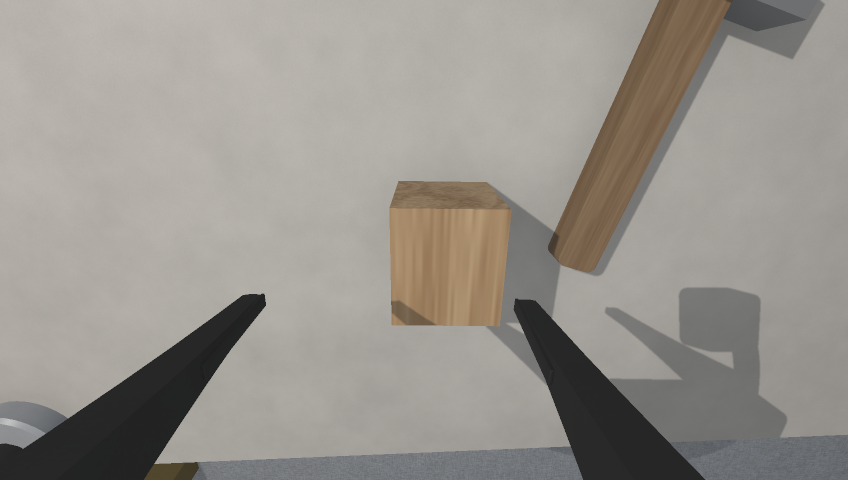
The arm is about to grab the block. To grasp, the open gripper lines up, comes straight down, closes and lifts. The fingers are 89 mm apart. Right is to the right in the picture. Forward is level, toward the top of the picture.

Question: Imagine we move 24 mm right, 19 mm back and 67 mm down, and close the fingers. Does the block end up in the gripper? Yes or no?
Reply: Yes
